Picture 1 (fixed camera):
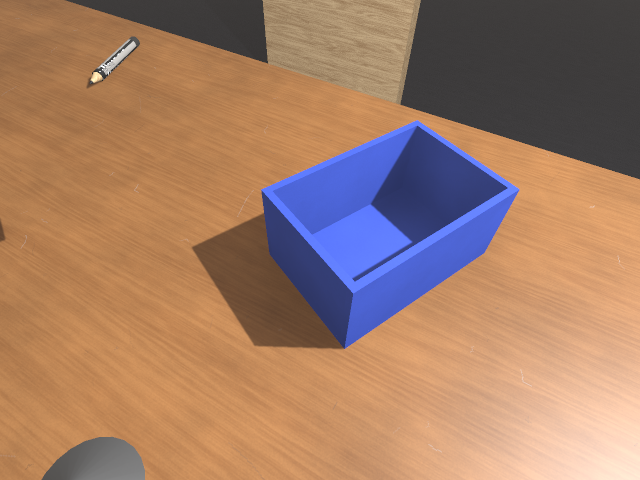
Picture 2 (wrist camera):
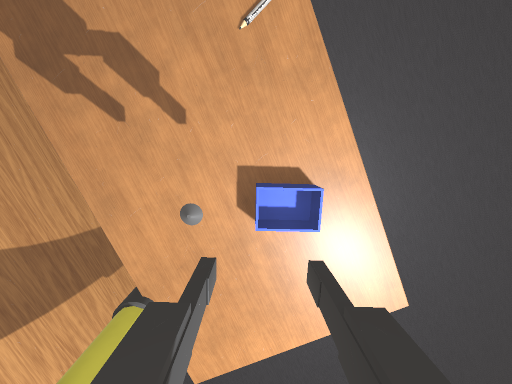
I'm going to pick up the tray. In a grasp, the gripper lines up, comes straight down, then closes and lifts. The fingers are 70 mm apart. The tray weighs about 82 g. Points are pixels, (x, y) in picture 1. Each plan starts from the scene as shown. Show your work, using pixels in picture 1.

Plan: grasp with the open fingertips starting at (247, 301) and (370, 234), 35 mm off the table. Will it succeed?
Way in: clear.
The fingers overlap it by 18 mm from their tips.
Width at the pads: 3 mm
Once gripped, the pads press on it head-on.
Weight: about 82 g
Center of mass: (382, 230), 52 mm horizontally from the middle of where it's gripped
The pads can hold that.
Answer: Yes.

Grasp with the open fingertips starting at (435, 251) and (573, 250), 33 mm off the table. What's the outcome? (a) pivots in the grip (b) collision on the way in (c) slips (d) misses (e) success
Way in: a finger hits the tray at (443, 228).
Answer: b

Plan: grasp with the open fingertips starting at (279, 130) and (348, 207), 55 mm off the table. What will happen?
Way in: clear.
Between the pads: nothing. They close 2 mm short of it.
Answer: The fingers miss it, and close on air.

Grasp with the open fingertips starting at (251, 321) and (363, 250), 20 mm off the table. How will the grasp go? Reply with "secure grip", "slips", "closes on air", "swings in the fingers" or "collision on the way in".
Way in: clear.
The fingers overlap it by 32 mm from their tips.
Width at the pads: 4 mm
Once gripped, the pads press on it head-on.
Weight: about 82 g
Center of mass: (382, 230), 52 mm horizontally from the middle of where it's gripped
The pads can hold that.
Answer: secure grip

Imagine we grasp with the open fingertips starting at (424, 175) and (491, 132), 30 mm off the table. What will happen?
Way in: clear.
The fingers overlap it by 23 mm from their tips.
Width at the pads: 5 mm
Once gripped, the pads press on it head-on.
Weight: about 82 g
Center of mass: (382, 230), 54 mm horizontally from the middle of where it's gripped
The pads can hold that.
Answer: It's held firmly, and lifts cleanly.
